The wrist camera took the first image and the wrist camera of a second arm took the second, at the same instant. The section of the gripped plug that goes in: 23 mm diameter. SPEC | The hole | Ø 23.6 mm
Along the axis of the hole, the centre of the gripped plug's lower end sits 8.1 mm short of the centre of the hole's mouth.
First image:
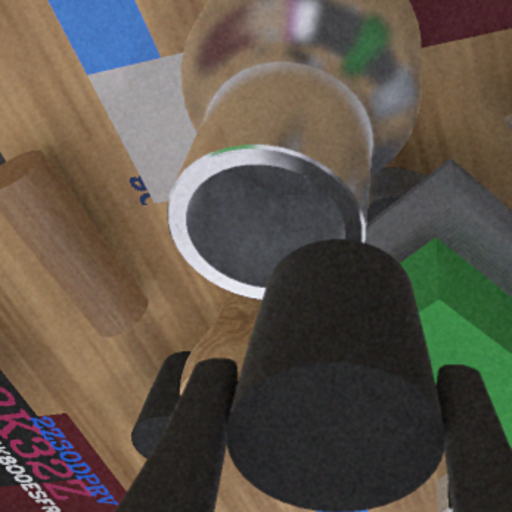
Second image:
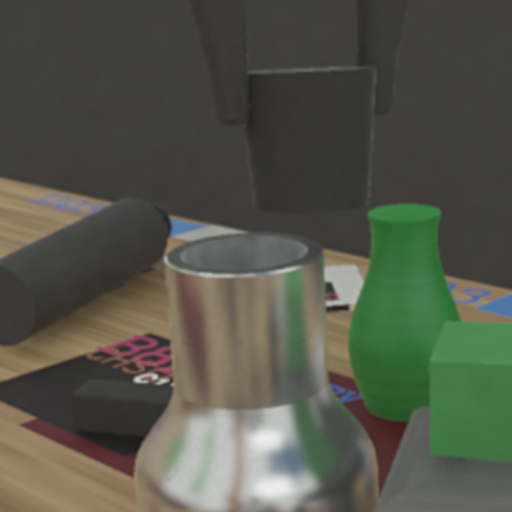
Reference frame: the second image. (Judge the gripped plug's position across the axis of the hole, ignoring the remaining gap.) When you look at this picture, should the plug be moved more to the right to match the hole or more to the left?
left
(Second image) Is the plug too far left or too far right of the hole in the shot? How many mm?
Right, 12.7 mm
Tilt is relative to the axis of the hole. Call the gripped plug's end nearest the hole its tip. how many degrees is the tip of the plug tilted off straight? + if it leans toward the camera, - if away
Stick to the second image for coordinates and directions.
+6°
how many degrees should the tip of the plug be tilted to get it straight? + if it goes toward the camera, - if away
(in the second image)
-6°
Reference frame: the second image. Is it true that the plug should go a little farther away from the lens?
No
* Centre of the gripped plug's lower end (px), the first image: (339, 300)
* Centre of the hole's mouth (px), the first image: (265, 230)
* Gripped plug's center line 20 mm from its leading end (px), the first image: (336, 412)
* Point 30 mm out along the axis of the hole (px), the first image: (221, 401)
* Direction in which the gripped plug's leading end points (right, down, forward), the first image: [0.02, -0.50, 0.87]
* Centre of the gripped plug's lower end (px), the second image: (310, 205)
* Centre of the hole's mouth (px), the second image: (244, 252)
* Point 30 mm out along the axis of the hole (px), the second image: (235, 89)
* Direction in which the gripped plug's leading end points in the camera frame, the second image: [0.04, 0.98, 0.21]
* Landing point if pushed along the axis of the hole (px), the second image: (312, 248)
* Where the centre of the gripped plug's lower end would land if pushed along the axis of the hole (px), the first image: (343, 261)
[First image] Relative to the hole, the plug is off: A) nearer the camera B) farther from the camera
B
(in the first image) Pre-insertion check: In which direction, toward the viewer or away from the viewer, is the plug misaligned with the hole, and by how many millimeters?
Away from the viewer, 3.3 mm
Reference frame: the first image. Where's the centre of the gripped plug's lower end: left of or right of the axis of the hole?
Right
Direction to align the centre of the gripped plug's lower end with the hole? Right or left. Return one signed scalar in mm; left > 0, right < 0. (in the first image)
12.2
